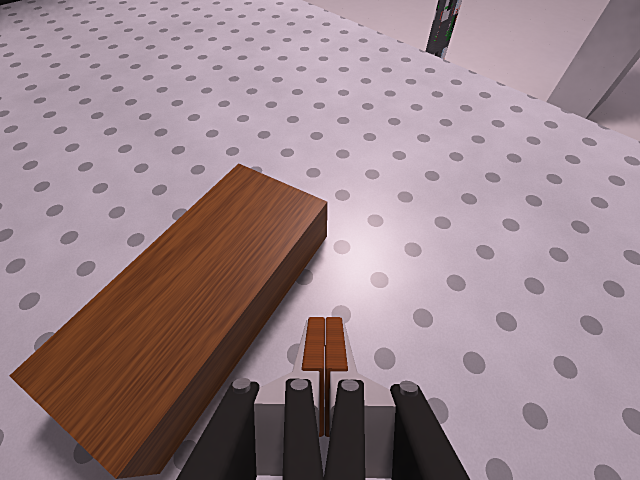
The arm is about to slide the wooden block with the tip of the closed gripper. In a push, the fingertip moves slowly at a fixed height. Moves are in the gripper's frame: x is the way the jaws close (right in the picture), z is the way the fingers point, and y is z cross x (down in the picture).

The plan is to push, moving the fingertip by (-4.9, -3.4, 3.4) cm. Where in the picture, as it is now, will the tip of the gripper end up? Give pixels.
(229, 247)

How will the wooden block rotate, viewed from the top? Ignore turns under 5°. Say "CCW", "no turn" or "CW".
CCW

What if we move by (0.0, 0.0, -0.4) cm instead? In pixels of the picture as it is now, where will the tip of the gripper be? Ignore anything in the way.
(325, 349)

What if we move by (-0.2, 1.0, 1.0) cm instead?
(320, 353)

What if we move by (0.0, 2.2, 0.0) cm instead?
(324, 392)

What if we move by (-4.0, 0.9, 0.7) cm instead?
(234, 354)

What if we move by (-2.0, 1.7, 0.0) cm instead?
(276, 381)

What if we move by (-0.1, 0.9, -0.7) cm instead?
(322, 375)
